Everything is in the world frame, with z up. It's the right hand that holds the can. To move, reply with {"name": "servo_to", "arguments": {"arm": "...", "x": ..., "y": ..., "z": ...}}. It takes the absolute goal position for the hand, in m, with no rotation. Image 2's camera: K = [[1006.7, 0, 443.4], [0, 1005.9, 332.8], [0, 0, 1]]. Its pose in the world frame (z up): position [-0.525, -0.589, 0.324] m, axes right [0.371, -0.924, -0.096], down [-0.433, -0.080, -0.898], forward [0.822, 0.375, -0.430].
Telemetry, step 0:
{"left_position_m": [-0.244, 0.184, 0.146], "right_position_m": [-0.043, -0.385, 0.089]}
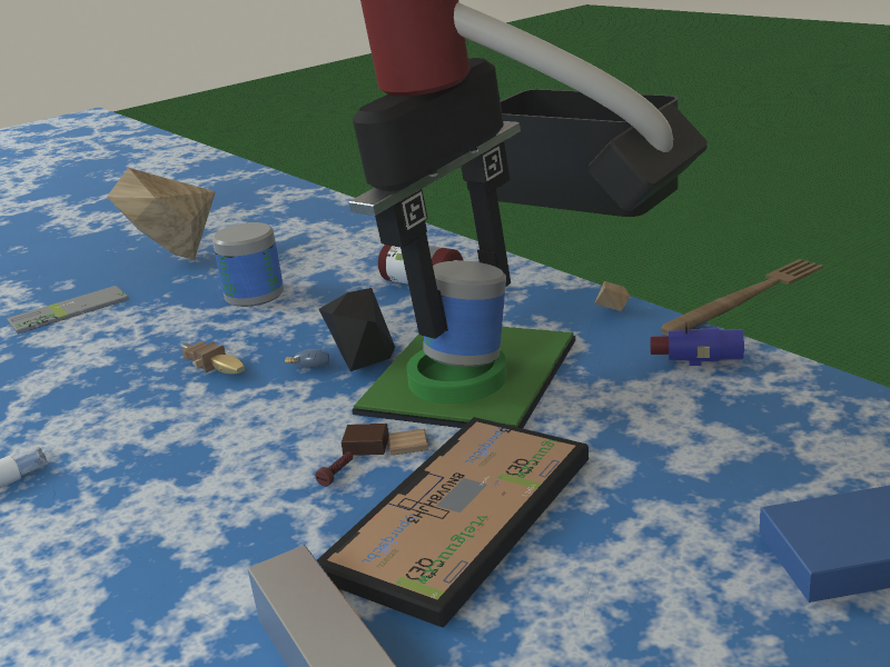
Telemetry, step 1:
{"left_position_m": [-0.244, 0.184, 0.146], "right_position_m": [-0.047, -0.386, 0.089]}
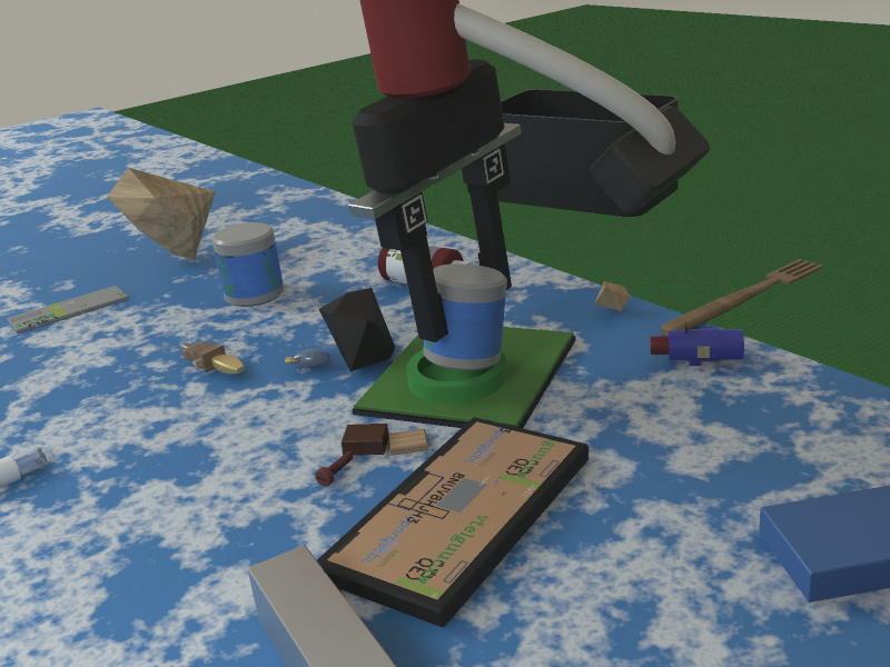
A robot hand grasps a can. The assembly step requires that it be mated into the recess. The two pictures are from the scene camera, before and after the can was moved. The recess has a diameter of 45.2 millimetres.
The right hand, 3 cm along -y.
{"name": "servo_to", "arguments": {"arm": "right", "x": -0.047, "y": -0.416, "z": 0.089}}
